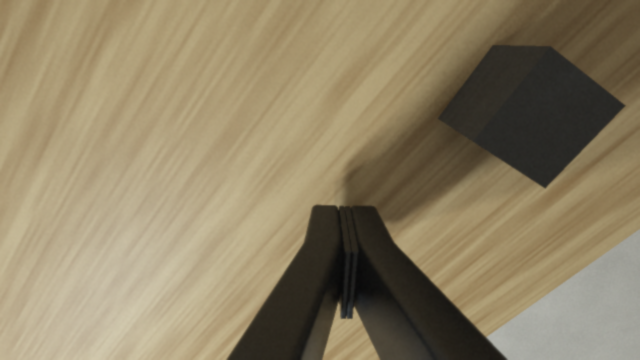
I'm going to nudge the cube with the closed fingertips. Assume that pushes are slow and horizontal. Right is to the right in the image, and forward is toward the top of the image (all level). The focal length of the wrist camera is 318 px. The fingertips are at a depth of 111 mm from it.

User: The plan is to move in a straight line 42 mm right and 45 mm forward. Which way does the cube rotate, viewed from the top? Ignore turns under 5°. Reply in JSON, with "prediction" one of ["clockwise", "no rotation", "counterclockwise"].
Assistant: {"prediction": "clockwise"}
